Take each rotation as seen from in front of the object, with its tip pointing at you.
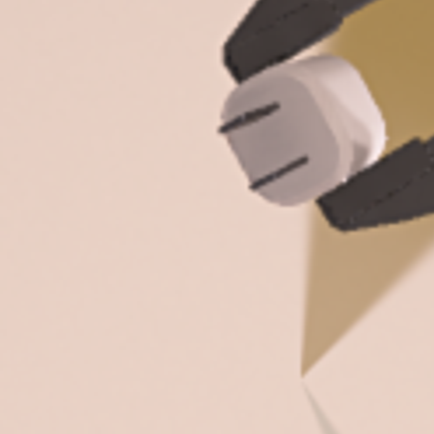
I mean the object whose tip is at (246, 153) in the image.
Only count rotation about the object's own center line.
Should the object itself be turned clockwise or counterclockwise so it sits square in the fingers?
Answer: counterclockwise

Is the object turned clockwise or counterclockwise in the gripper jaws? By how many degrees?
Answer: 5 degrees clockwise
